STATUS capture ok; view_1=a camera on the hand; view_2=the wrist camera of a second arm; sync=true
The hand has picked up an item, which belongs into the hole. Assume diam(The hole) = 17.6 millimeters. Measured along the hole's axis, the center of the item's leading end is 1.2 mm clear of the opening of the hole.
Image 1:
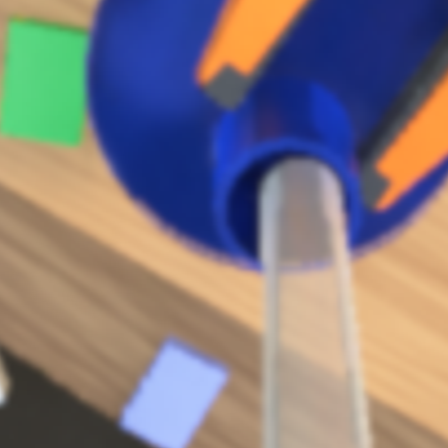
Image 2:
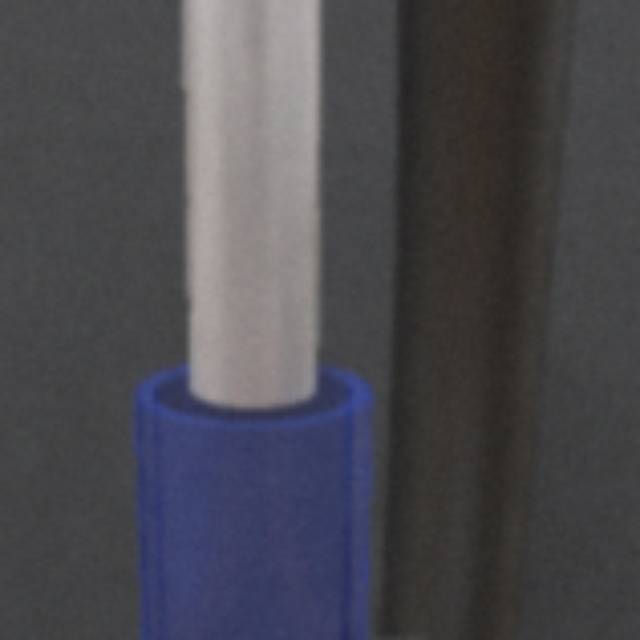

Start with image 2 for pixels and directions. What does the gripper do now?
Shift the item 3 mm away from the camera. Then push it straight in.
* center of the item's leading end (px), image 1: (301, 196)
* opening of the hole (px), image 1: (288, 210)
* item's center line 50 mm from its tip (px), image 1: (310, 341)
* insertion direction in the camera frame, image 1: [-0.04, -0.48, 0.88]
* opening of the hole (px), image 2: (253, 391)
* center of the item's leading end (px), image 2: (253, 388)
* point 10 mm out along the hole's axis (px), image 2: (252, 278)
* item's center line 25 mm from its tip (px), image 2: (252, 88)
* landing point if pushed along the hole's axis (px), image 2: (253, 401)
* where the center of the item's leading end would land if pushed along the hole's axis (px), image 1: (301, 193)
